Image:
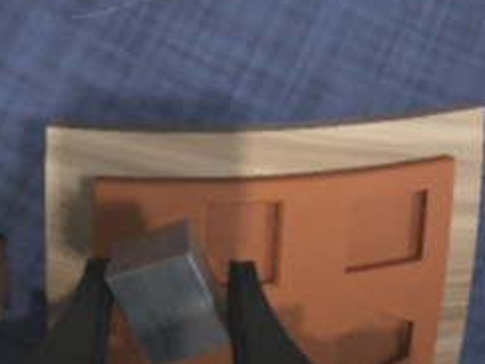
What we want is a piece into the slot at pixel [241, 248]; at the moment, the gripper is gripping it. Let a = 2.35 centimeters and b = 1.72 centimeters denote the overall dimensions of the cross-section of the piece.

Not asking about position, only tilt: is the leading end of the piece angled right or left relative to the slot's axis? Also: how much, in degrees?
right, 3 degrees
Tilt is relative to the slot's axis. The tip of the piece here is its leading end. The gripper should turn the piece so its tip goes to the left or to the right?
So the tip goes to the left.
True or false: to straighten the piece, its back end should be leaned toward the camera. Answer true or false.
false
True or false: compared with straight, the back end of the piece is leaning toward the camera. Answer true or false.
true
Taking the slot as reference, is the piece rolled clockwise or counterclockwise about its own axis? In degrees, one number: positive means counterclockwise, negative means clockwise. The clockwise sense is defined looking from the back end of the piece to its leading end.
+24
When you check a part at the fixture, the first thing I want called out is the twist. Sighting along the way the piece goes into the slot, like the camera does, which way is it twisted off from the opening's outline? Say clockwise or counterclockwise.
counterclockwise
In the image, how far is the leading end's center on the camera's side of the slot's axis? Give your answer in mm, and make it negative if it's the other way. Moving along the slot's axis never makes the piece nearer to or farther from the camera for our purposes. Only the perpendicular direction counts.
+5.1
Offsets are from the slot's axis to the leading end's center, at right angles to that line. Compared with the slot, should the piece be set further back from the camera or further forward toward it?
Further back
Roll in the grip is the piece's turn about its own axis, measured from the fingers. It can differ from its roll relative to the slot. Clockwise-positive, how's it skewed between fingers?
-23°
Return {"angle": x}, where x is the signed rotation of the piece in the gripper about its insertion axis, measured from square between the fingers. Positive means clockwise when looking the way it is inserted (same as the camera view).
{"angle": -23}
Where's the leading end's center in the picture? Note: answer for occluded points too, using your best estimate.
(170, 271)
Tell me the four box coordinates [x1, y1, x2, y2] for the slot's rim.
[203, 203, 279, 289]
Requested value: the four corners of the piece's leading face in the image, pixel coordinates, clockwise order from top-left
(117, 242), (185, 220), (223, 296), (156, 318)
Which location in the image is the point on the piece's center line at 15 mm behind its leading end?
(170, 299)
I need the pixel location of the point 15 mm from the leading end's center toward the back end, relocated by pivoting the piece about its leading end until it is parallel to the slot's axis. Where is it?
(175, 301)
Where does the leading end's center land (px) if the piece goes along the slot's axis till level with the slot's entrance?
(167, 248)
